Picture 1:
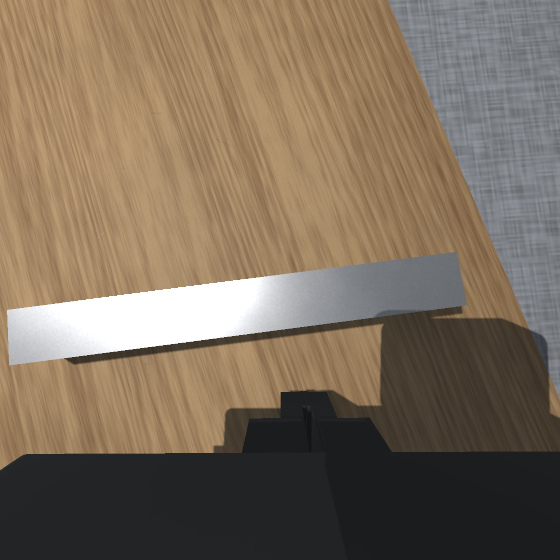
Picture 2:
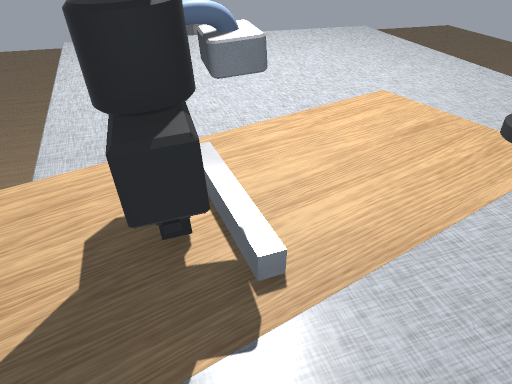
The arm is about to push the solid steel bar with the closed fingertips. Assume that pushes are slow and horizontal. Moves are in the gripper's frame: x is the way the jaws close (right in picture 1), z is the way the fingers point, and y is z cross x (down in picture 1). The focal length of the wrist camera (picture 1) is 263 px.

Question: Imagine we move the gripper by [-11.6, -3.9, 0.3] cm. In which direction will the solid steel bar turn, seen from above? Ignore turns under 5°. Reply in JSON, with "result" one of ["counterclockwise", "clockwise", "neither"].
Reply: {"result": "clockwise"}

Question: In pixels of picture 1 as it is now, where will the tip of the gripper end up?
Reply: [51, 330]

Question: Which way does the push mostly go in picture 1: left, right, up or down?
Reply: left

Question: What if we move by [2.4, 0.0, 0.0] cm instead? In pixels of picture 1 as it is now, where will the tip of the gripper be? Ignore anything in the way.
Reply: [357, 416]
